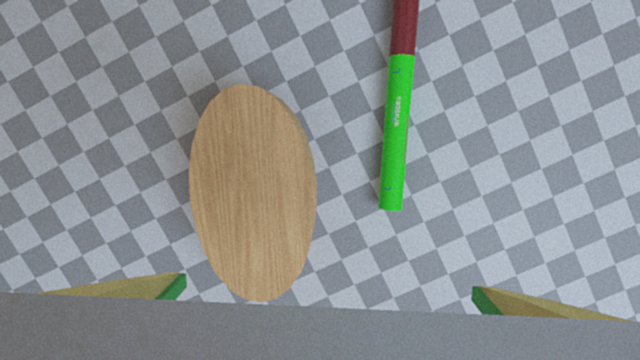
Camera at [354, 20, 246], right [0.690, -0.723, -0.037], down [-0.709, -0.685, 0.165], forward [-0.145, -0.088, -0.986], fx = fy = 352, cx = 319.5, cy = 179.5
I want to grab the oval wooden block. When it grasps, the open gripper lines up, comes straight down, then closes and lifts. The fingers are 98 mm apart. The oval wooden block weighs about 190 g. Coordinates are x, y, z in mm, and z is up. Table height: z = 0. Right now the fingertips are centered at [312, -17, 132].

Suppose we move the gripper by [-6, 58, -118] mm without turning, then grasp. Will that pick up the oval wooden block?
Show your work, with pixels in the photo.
Open fingertips: [188, 149] and [335, 154]
Their height above the table: 14 mm
Way in: clear.
The fingers overlap it by 25 mm from their tips.
Width at the pads: 70 mm
Once gripped, the pads press on it about 10° from head-on.
Weight: about 190 g
Center of mass: [258, 192], 26 mm horizontally from the middle of where it's gripped
The pads can hold that.
Answer: Yes.
